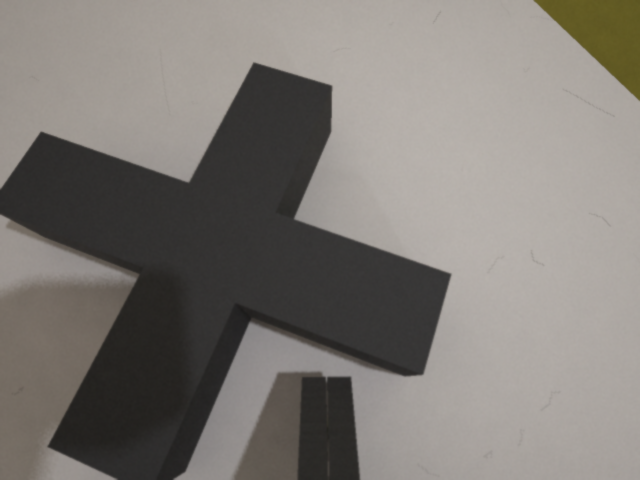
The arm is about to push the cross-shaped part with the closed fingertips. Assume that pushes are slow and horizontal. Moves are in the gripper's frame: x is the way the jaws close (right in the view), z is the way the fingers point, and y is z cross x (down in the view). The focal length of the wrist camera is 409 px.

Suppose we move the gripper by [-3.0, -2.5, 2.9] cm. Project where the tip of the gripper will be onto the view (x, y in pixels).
[218, 263]

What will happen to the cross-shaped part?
It slides along with almost no turn.

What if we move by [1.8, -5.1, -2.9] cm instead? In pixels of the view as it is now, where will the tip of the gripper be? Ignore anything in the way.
[459, 339]

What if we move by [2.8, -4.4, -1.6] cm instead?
[489, 307]
